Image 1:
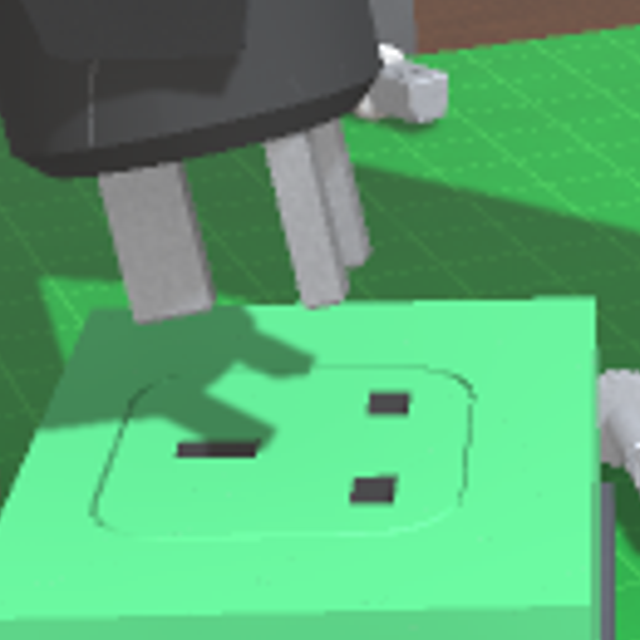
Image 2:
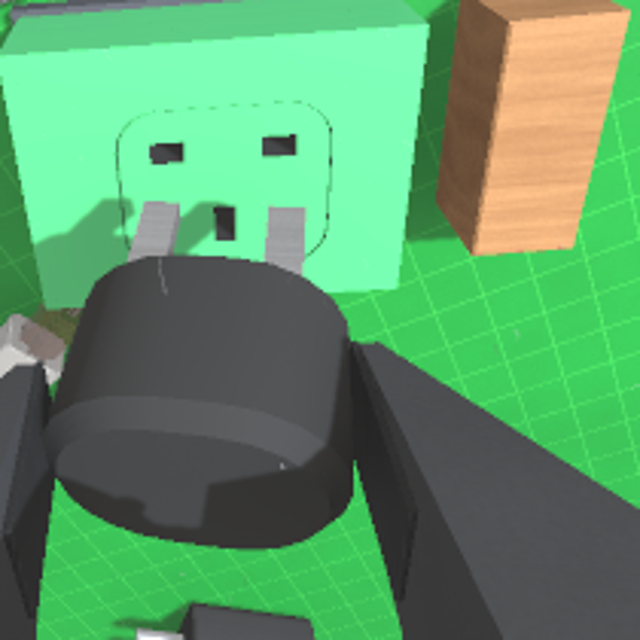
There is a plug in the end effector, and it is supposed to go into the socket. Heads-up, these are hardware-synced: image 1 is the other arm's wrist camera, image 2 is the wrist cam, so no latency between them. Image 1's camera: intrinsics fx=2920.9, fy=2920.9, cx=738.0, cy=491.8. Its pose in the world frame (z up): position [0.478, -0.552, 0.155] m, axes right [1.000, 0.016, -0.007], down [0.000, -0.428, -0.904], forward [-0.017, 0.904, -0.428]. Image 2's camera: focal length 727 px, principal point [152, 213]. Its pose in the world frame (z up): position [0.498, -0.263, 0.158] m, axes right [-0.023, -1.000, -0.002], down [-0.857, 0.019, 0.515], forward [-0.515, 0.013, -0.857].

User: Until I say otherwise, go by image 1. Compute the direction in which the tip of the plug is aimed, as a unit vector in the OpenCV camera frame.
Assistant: [0.20, 0.95, 0.24]

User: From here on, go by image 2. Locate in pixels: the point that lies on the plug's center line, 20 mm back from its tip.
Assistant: [213, 333]

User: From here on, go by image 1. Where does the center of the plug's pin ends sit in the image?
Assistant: [249, 301]

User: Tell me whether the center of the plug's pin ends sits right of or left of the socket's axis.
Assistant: Left

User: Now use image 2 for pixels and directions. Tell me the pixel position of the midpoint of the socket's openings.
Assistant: [224, 192]

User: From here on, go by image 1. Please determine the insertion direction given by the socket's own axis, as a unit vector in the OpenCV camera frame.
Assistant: [0.01, 0.90, 0.43]

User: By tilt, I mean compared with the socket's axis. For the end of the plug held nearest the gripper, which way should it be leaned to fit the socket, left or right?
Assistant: right

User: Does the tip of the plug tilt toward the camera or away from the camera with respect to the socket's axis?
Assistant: Toward

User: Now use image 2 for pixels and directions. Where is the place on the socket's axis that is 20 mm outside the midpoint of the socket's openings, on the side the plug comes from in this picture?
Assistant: [233, 246]

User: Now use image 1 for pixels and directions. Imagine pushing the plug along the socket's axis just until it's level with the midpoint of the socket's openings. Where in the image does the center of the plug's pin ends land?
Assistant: [261, 443]

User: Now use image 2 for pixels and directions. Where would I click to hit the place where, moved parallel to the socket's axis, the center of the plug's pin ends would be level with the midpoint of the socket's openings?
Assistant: [219, 205]

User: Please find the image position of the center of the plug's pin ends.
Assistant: [226, 249]

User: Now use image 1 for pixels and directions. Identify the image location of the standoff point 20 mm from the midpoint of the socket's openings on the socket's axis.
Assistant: [275, 267]

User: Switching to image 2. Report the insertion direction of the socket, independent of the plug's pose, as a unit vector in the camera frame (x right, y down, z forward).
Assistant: [0.00, -0.52, 0.86]

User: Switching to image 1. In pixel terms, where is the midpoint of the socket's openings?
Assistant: [290, 447]

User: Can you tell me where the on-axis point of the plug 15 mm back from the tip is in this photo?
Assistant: [213, 157]
